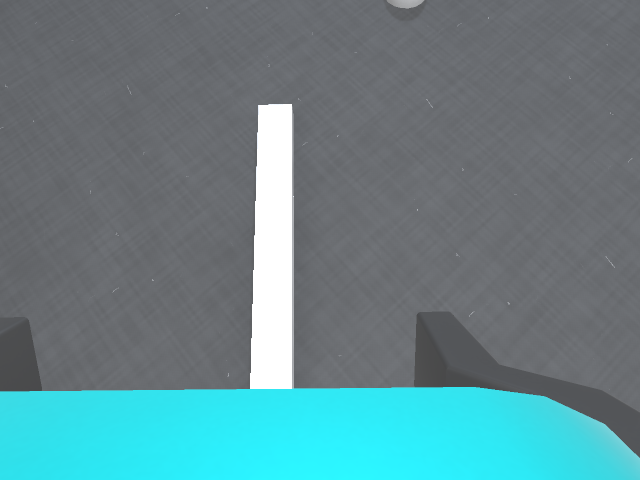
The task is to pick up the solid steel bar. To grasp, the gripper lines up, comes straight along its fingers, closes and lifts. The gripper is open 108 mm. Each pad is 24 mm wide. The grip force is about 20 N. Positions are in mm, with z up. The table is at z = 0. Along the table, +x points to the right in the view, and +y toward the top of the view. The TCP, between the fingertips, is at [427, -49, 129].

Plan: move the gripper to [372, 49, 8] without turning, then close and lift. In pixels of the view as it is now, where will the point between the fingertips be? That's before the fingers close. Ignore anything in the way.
[198, 201]

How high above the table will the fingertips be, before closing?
8 mm

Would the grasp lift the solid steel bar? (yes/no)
no
